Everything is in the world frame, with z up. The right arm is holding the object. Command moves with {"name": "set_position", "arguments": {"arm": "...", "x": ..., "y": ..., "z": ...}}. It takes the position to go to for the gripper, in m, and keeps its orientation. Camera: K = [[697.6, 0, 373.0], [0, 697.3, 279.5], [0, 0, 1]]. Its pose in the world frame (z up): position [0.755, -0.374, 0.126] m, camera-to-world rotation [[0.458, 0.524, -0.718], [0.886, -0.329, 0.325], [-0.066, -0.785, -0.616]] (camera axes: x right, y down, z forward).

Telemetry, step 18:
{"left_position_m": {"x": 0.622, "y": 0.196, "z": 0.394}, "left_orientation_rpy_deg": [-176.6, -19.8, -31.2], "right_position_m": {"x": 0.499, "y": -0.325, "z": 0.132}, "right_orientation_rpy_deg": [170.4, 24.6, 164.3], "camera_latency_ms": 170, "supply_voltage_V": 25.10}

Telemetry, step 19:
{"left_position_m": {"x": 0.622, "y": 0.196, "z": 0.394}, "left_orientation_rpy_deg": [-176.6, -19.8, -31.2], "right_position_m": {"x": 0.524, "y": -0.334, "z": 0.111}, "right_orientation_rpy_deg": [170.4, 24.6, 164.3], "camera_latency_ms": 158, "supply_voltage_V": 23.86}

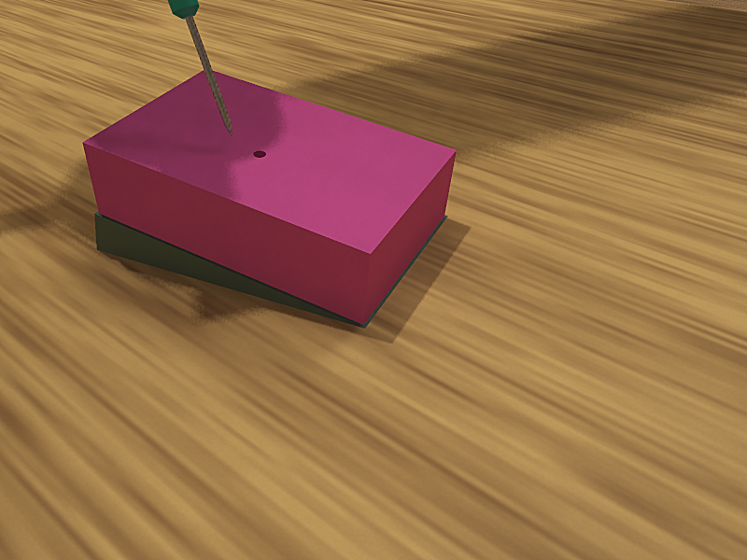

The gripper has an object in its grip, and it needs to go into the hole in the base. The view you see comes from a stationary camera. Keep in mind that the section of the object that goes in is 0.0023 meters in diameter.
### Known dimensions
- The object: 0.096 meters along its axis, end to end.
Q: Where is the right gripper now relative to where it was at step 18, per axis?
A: {"x": 0.025, "y": -0.009, "z": -0.021}
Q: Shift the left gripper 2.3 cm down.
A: {"name": "set_position", "arguments": {"arm": "left", "x": 0.622, "y": 0.196, "z": 0.371}}
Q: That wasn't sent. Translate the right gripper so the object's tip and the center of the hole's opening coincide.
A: {"name": "set_position", "arguments": {"arm": "right", "x": 0.529, "y": -0.328, "z": 0.105}}
